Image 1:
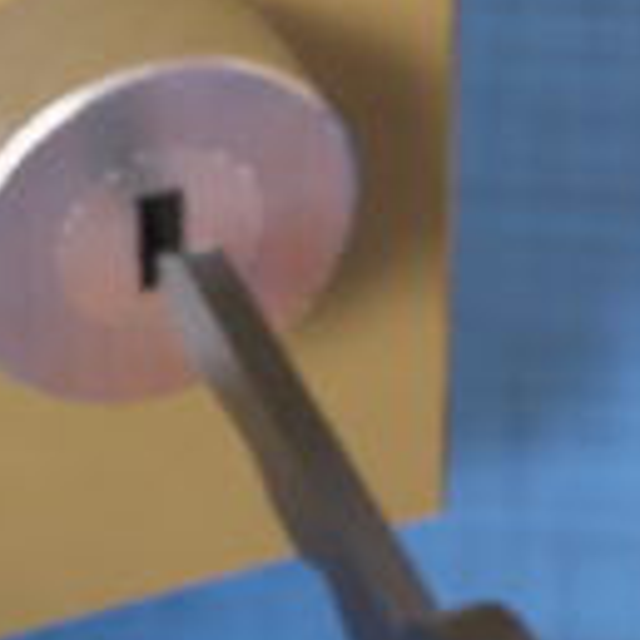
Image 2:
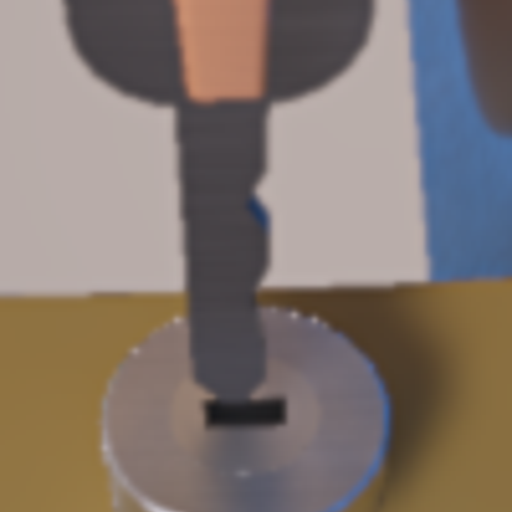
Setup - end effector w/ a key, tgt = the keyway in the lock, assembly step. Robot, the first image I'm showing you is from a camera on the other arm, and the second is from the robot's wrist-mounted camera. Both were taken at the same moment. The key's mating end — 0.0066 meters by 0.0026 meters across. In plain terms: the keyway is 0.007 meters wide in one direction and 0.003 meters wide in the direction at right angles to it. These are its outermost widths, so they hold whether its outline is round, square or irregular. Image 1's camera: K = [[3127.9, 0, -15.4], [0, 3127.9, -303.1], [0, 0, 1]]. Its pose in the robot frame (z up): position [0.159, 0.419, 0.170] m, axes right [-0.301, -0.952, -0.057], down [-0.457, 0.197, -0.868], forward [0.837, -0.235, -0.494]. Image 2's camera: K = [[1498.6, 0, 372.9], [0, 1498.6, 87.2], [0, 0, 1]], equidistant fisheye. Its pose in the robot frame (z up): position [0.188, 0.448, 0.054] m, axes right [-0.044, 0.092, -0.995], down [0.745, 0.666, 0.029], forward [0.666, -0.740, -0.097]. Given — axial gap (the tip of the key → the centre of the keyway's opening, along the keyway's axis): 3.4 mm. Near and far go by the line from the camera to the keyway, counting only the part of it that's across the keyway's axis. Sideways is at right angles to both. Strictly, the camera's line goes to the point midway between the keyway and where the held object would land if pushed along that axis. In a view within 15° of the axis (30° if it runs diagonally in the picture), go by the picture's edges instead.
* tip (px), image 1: (182, 264)
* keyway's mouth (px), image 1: (161, 239)
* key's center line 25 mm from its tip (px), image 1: (359, 569)
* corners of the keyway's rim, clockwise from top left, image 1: (134, 197), (184, 185), (187, 280), (138, 293)
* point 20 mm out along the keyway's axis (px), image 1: (294, 470)
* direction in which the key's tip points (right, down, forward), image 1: [-0.30, -0.46, 0.84]
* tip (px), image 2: (234, 389)
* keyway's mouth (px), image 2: (245, 413)
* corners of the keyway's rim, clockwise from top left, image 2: (203, 400), (285, 397), (287, 426), (203, 429)
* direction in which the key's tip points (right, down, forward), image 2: [-0.04, 0.74, 0.67]
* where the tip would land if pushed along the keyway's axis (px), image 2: (235, 413)
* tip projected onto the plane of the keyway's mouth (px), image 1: (160, 228)
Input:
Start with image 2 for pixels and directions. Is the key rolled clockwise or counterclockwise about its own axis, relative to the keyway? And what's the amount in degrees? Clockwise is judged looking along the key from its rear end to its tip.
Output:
0 degrees
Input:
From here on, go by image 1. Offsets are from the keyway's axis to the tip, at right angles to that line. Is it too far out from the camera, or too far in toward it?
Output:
Too far in toward the camera, 1 mm.
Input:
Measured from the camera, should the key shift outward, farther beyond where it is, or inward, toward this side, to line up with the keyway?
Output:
Outward
